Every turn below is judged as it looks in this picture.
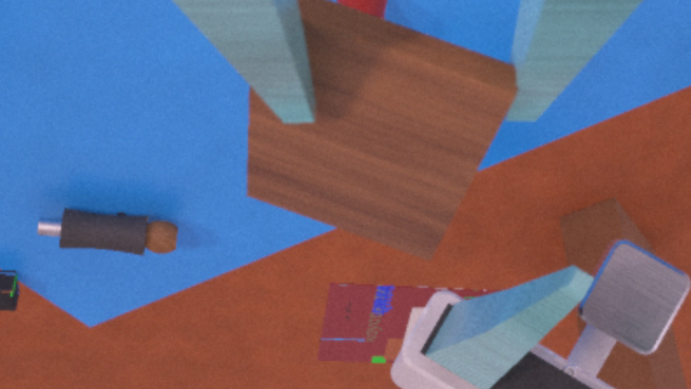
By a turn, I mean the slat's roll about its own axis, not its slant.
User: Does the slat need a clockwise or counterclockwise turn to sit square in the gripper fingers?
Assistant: Counterclockwise
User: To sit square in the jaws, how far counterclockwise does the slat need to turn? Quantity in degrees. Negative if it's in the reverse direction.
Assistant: +18
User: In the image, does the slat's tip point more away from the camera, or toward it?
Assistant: Away
